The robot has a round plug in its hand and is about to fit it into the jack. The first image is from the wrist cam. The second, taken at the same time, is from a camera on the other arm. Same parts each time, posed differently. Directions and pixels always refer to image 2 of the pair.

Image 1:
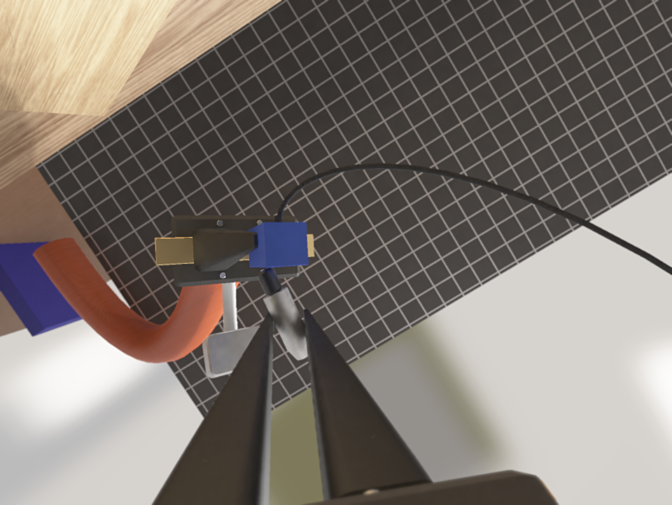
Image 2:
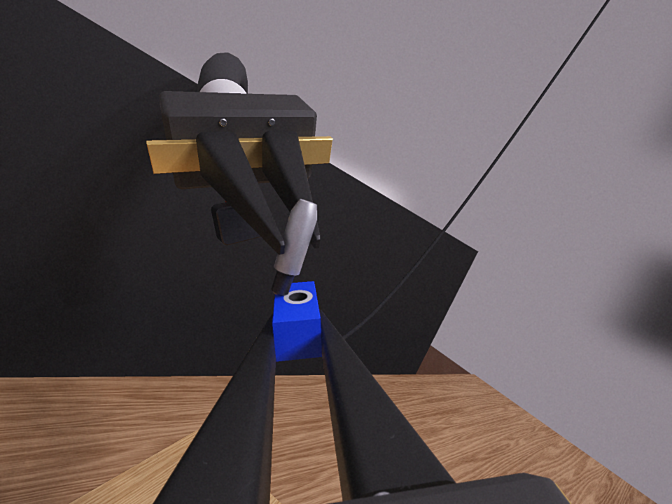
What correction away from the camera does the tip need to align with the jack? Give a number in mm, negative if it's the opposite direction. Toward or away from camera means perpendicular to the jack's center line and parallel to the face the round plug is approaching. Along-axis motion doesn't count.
-3
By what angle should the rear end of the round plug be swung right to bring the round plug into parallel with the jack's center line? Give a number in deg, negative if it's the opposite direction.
-21
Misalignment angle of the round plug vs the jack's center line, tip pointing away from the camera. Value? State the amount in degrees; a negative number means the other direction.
-5
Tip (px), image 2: (279, 293)
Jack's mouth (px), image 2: (298, 296)
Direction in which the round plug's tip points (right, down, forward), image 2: [-0.32, 0.93, 0.19]

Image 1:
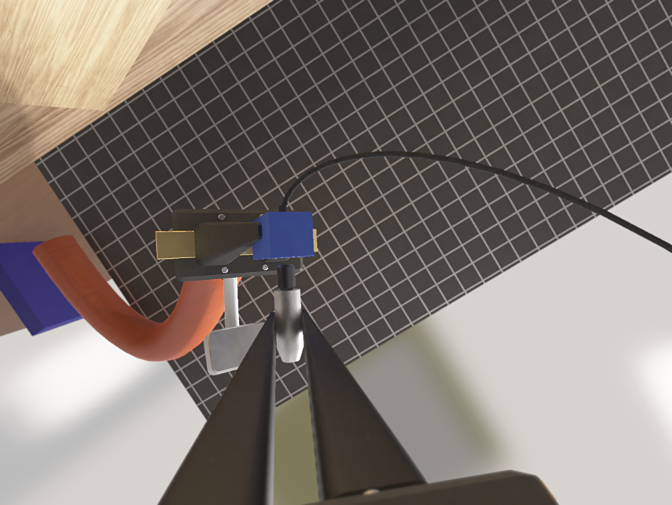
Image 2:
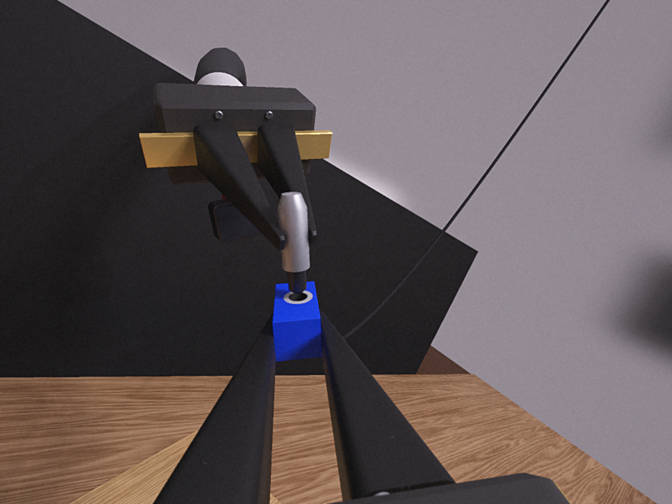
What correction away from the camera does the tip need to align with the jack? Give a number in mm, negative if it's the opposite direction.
0
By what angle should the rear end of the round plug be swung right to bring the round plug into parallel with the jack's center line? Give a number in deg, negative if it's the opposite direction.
0
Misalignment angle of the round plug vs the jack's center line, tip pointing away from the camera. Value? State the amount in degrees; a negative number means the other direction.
0
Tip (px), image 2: (297, 290)
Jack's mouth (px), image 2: (298, 296)
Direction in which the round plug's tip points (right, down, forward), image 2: [0.02, 0.94, 0.35]

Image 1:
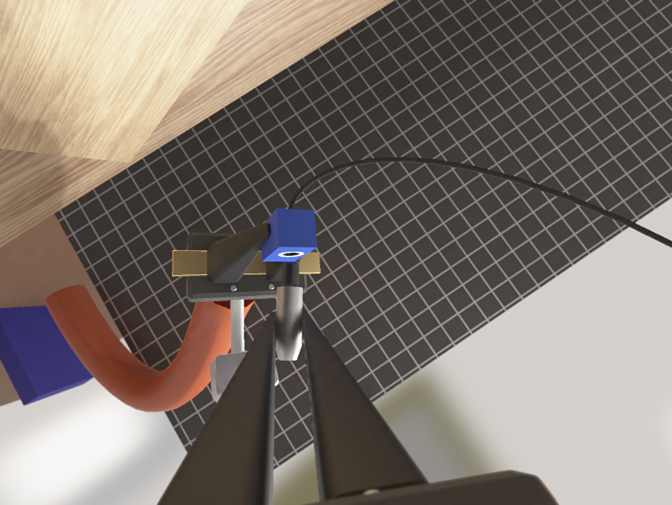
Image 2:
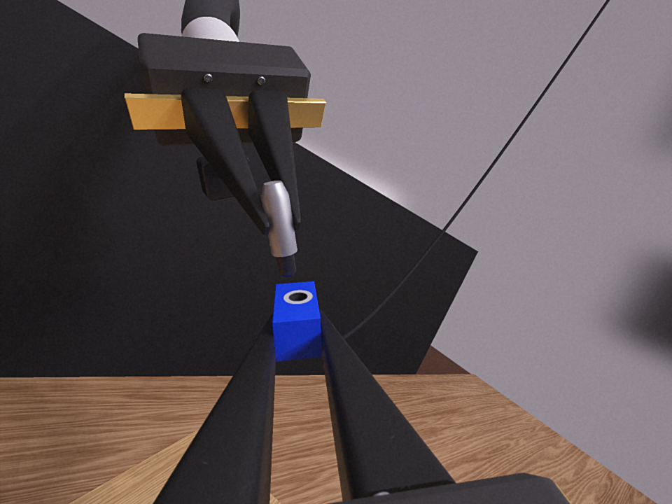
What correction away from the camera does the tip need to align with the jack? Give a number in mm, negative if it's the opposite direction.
-13
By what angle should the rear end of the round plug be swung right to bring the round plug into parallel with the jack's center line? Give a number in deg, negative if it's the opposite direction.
5
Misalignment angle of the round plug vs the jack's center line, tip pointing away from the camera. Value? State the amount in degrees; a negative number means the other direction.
2
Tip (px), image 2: (288, 274)
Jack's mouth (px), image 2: (298, 296)
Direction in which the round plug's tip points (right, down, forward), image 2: [0.09, 0.92, 0.38]

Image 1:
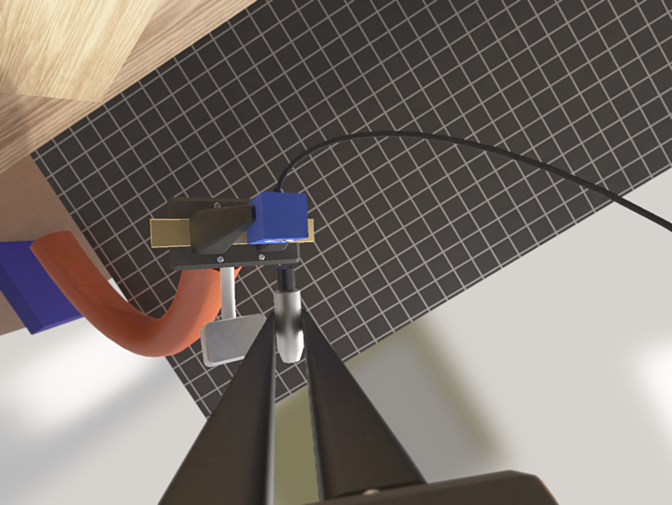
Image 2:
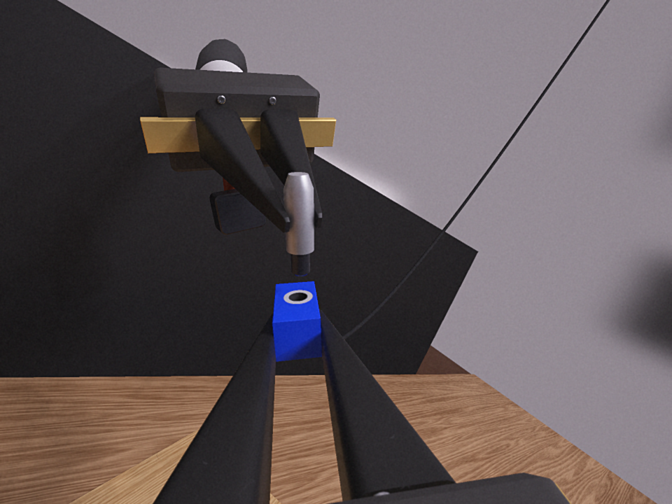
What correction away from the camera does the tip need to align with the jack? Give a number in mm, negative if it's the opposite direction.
-1
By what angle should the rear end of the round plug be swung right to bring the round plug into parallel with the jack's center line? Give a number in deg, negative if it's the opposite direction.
-2
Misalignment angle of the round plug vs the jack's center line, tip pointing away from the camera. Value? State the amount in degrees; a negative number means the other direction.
4
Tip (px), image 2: (300, 273)
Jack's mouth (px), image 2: (298, 296)
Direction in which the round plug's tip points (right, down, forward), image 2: [-0.02, 0.91, 0.40]
